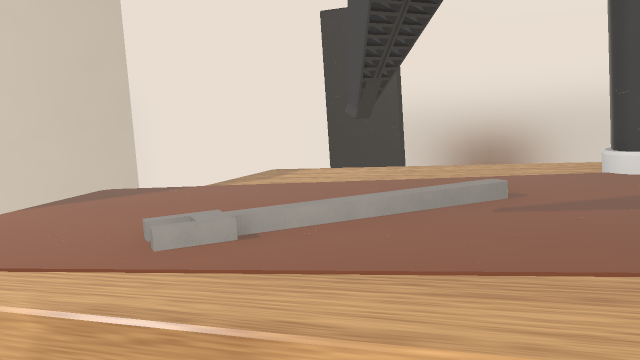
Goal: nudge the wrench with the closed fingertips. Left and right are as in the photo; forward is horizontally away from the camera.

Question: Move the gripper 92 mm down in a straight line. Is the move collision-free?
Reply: No.
